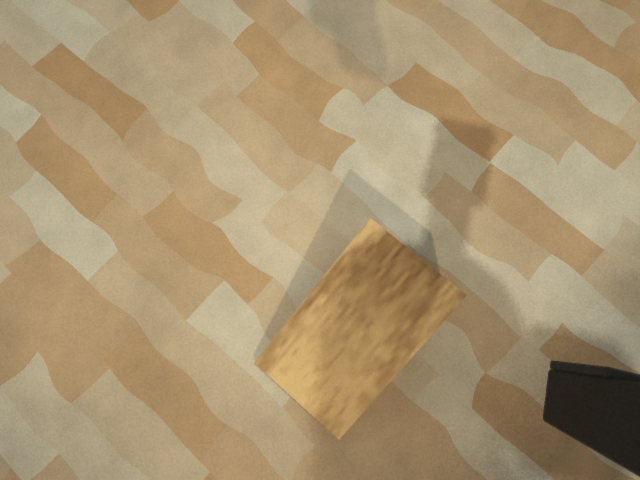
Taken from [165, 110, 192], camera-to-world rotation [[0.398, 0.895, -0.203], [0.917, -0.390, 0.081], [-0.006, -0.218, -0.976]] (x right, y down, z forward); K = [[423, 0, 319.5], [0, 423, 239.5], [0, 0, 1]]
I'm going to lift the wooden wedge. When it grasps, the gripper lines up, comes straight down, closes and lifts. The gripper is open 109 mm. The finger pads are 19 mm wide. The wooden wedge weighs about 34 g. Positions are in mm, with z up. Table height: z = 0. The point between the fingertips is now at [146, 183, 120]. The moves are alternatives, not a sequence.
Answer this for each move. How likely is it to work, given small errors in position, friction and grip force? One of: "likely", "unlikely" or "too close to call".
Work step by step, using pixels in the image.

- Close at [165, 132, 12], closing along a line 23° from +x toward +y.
Open fingertips: [278, 226] and [470, 409]
Their height above the table: 12 mm
Way in: clear.
The fingers overlap it by 11 mm from their tips.
Width at the pads: 48 mm
Once gripped, the pads press on it head-on.
Weight: about 34 g
Center of mass: [368, 312], 0 mm horizontally from the middle of where it's gripped
The pads can hold that.
Answer: likely

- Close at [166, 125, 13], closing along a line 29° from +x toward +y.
Open fingertips: [257, 245] and [467, 409]
Their height above the table: 13 mm
Way in: clear.
The fingers overlap it by 8 mm from their tips.
Width at the pads: 47 mm
Once gripped, the pads press on it head-on.
Weight: about 34 g
Center of mass: [368, 312], 7 mm horizontally from the middle of where it's gripped
The pads can hold that.
Answer: likely

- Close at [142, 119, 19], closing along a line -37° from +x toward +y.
Open fingertips: [285, 410] and [348, 154]
Their height above the table: 19 mm
Way in: clear.
The fingers overlap it by 6 mm from their tips.
They meet a corner or a slope.
That's too steep for friction to hold.
Answer: unlikely

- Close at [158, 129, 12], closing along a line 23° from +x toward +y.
Open fingertips: [266, 215] and [456, 395]
Their height above the table: 12 mm
Way in: clear.
The fingers overlap it by 11 mm from their tips.
Width at the pads: 47 mm
Once gripped, the pads press on it head-on.
Weight: about 34 g
Center of mass: [368, 312], 0 mm horizontally from the middle of where it's gripped
The pads can hold that.
Answer: likely

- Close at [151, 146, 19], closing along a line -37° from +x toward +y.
Open fingertips: [359, 404] and [413, 148]
Their height above the table: 19 mm
Way in: clear.
The fingers overlap it by 9 mm from their tips.
They meet a corner or a slope.
That's too steep for friction to hold.
Answer: unlikely
